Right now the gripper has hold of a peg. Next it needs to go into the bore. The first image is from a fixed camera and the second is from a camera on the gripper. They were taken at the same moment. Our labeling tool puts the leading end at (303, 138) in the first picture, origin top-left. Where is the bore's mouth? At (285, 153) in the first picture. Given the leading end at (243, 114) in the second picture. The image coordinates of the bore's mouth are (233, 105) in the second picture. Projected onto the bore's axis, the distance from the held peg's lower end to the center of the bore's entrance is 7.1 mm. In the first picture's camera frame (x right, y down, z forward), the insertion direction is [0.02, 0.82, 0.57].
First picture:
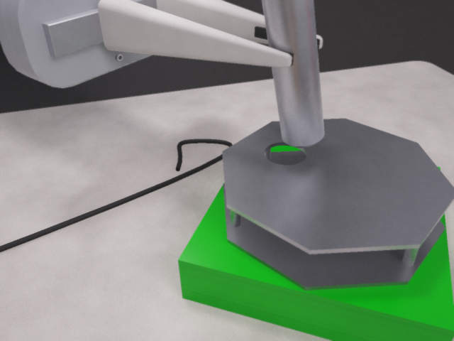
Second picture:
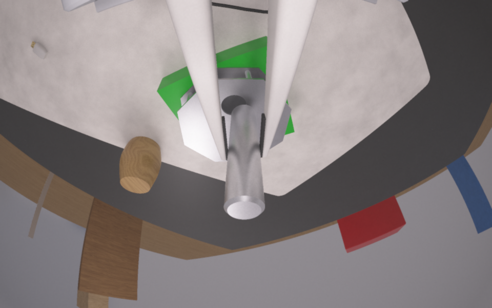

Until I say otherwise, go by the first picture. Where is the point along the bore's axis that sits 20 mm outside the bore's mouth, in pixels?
(287, 119)
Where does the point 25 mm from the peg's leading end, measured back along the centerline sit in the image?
(298, 95)
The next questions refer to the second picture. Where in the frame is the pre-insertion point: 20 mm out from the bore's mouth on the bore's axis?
(235, 119)
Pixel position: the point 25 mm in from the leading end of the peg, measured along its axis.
(243, 130)
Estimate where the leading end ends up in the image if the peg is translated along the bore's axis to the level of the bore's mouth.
(243, 109)
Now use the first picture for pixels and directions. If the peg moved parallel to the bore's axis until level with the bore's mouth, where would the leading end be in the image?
(302, 149)
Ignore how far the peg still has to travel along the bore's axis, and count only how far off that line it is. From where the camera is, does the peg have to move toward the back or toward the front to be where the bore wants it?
front
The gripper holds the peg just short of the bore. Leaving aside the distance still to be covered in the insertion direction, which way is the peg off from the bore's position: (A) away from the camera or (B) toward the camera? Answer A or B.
A
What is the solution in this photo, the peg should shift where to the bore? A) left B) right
A
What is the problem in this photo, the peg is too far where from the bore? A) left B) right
B
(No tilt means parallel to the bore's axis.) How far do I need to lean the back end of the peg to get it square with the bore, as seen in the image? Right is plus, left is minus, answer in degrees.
10.2°
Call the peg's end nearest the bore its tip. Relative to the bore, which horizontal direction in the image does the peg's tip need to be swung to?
Left
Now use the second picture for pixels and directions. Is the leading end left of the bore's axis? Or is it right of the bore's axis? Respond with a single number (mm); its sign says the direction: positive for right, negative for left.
8
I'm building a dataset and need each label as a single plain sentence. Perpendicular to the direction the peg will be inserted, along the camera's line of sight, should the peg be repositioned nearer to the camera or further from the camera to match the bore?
It should be repositioned nearer to the camera.
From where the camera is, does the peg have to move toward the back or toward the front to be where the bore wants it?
front
